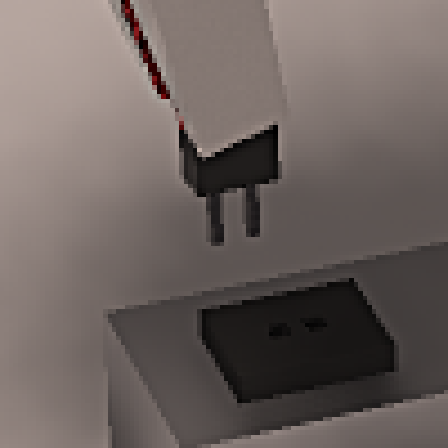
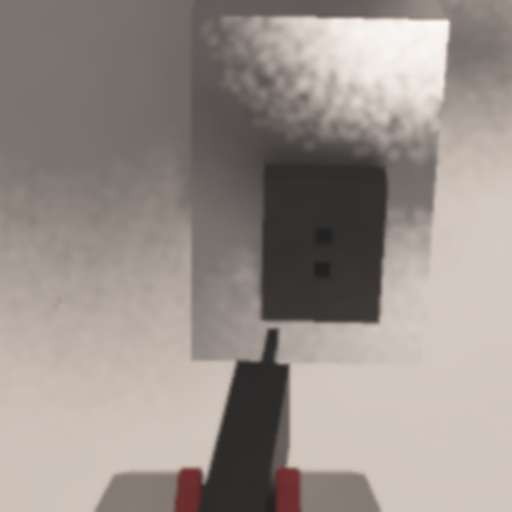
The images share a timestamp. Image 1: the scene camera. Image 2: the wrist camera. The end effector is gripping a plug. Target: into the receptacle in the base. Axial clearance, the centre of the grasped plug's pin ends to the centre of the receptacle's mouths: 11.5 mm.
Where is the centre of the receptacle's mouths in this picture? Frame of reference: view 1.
[297, 326]
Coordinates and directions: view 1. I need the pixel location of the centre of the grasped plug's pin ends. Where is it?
[235, 238]
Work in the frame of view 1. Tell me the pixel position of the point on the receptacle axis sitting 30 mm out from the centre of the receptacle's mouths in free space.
[294, 133]
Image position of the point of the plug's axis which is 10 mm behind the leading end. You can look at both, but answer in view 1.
[230, 169]
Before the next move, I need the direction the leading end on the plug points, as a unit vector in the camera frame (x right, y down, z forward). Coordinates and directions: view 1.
[0.00, 0.90, 0.44]
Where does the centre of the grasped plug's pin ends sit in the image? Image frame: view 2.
[274, 351]
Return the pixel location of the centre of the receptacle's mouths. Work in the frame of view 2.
[322, 253]
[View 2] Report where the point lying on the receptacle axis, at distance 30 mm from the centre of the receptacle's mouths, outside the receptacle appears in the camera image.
[333, 424]
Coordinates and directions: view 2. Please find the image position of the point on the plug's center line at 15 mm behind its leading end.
[255, 445]
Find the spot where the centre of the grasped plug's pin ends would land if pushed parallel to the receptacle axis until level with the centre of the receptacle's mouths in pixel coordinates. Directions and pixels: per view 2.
[275, 293]
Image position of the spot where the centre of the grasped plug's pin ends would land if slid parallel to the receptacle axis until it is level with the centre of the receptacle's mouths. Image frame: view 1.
[236, 311]
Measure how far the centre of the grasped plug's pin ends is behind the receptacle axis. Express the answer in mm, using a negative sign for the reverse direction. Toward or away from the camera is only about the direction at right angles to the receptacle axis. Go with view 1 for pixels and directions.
4
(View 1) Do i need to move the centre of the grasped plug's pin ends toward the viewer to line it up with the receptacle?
yes
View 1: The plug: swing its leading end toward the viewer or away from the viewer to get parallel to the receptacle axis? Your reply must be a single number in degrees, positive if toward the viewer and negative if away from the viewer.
-7
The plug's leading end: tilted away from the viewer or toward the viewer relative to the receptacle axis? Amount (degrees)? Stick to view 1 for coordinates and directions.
toward, 7°
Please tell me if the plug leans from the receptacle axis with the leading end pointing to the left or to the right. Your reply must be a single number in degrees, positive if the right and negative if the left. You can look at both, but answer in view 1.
2
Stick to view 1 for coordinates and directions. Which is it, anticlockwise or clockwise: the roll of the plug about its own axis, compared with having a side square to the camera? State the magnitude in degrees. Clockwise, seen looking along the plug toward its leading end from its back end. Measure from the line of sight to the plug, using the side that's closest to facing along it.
Can't tell exactly from this view: probably between 10° clockwise and 27° anticlockwise. I'd look again from closer, or from another side.
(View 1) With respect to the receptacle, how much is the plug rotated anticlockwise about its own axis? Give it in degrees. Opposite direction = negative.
2
